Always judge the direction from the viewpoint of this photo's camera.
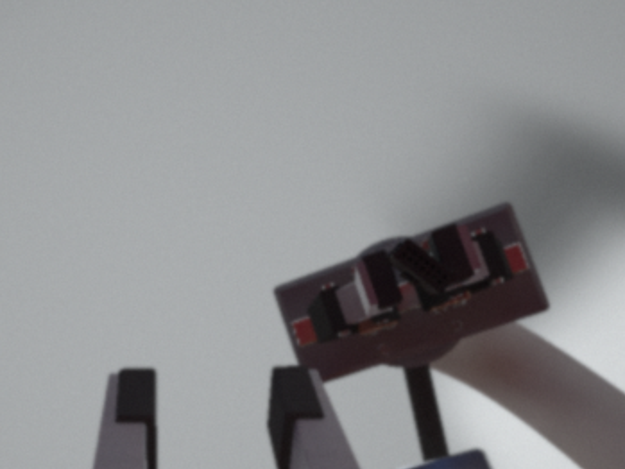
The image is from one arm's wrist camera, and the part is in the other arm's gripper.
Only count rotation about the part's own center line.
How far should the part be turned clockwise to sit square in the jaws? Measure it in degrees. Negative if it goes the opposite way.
31
